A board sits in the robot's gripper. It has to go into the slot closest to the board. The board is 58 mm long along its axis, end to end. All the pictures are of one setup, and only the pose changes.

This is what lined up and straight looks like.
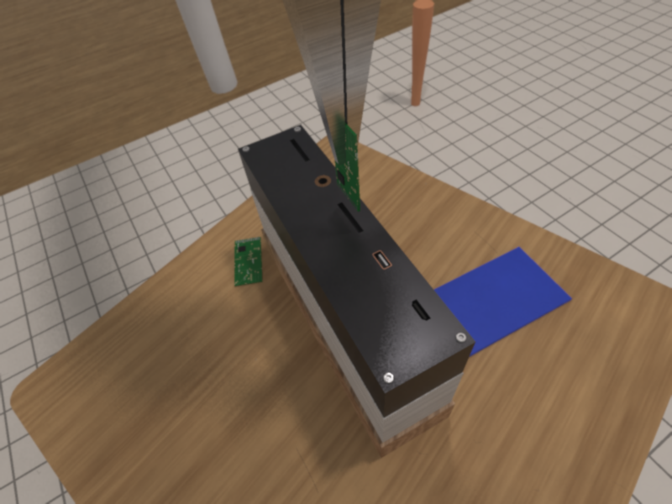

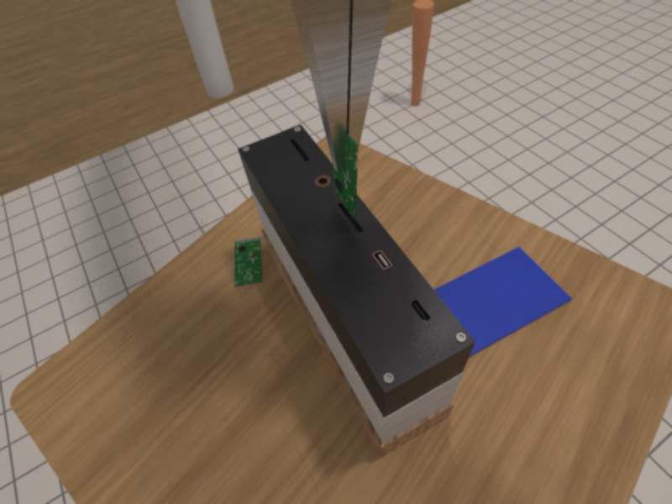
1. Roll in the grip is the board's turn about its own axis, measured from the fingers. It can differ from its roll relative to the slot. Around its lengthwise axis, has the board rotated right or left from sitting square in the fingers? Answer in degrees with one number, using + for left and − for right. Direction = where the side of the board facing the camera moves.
0.0
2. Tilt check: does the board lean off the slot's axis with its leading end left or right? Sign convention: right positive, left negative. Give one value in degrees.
-2.9
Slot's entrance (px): (350, 217)
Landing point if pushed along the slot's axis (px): (346, 216)
